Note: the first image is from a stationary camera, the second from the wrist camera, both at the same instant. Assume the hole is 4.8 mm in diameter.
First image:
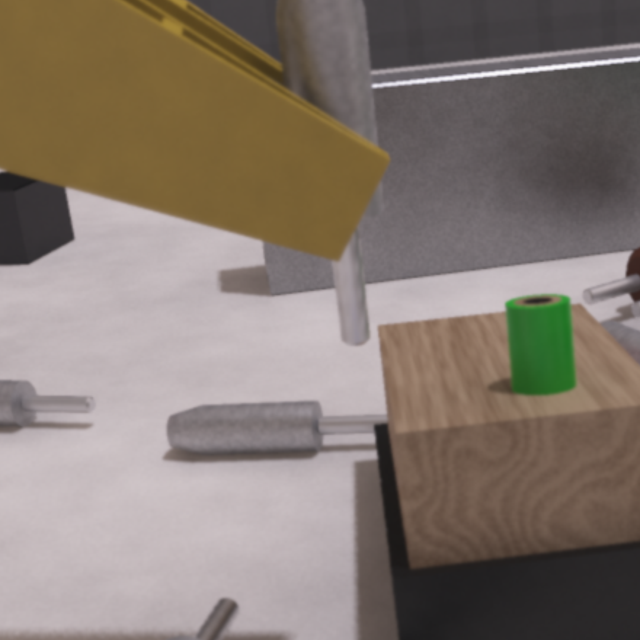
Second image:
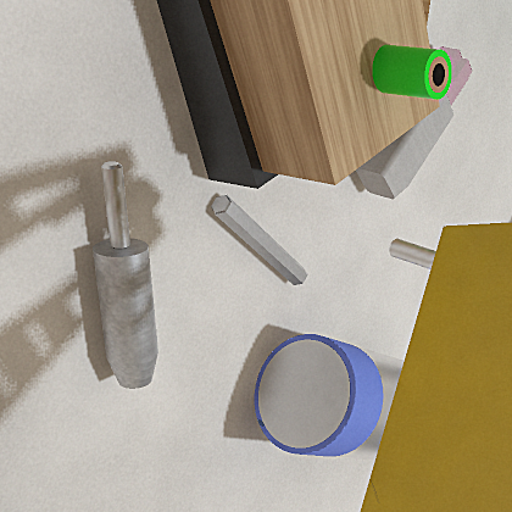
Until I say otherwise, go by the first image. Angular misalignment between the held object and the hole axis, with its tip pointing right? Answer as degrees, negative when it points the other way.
-1

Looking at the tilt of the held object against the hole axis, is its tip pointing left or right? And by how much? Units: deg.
1° left

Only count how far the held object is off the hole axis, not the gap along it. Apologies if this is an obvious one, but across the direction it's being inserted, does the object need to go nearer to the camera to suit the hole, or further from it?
further

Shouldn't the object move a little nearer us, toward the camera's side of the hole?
No

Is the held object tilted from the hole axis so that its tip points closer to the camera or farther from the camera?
Farther

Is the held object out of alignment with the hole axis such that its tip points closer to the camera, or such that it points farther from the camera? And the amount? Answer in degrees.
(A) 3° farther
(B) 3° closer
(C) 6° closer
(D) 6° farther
D
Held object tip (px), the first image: (356, 342)
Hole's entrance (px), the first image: (537, 300)
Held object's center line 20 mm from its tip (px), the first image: (340, 197)
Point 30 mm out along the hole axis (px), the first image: (522, 105)
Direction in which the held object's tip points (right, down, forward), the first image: [0.07, 0.93, 0.37]
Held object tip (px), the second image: (392, 246)
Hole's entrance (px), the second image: (438, 74)
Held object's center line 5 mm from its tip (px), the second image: (412, 253)
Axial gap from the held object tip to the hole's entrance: 2.3 mm
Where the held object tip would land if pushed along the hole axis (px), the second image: (384, 244)
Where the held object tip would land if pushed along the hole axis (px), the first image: (358, 359)

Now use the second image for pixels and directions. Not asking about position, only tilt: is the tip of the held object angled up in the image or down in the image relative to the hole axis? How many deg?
5° up

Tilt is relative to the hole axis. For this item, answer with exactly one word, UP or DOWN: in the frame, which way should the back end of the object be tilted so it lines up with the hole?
UP

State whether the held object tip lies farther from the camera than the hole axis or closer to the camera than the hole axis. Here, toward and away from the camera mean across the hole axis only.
Closer

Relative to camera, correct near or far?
Far
